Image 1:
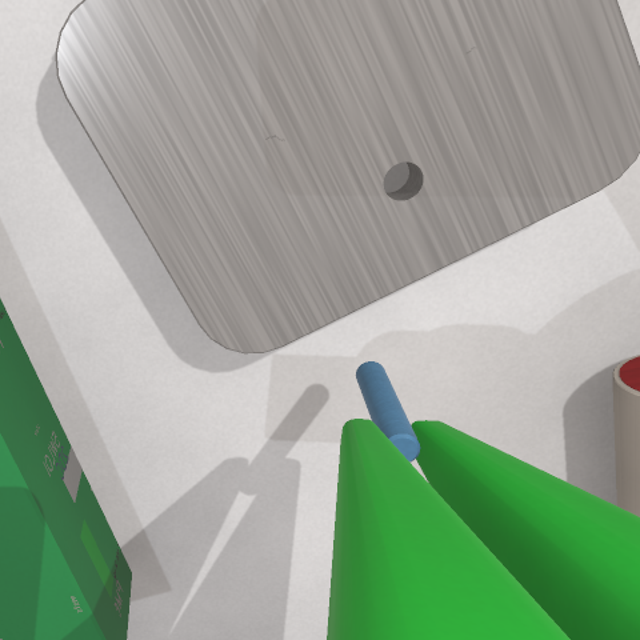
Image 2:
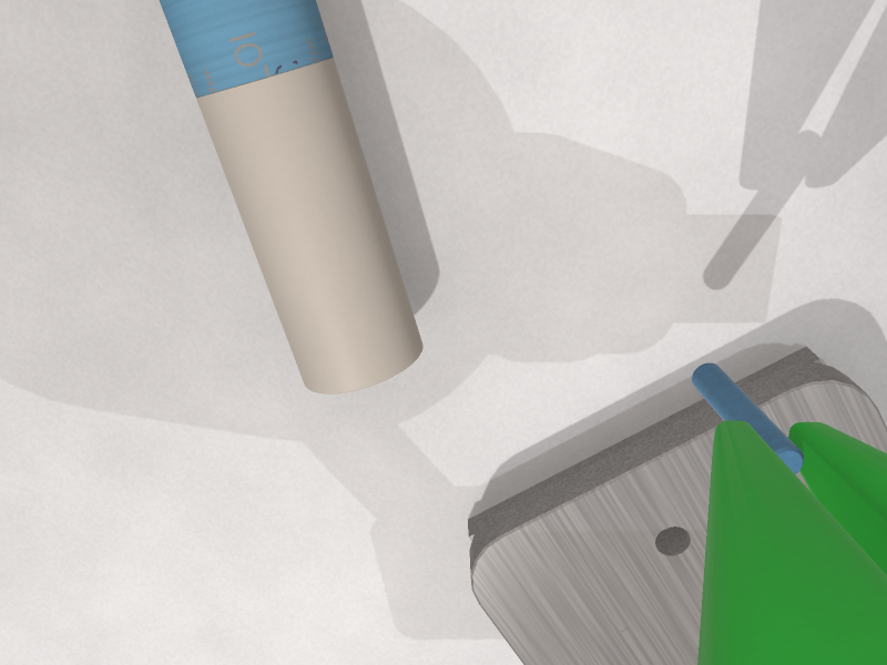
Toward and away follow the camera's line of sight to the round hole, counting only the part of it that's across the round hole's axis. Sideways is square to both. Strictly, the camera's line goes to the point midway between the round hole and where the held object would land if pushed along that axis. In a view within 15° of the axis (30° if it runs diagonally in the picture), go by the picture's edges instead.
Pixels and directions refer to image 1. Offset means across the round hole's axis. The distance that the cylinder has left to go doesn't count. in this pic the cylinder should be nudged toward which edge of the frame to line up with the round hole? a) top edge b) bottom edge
a
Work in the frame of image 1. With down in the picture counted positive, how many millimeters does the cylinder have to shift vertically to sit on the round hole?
-34.2 mm
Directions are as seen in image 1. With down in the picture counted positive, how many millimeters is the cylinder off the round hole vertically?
34.2 mm
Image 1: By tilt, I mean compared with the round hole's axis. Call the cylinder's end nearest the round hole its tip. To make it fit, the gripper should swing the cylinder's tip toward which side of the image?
Left
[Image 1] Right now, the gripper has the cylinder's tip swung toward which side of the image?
Right
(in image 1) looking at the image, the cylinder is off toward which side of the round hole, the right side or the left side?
the left side
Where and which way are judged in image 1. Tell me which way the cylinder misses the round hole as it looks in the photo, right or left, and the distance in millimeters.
Left, 1.5 millimeters
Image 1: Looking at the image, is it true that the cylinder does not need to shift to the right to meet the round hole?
No
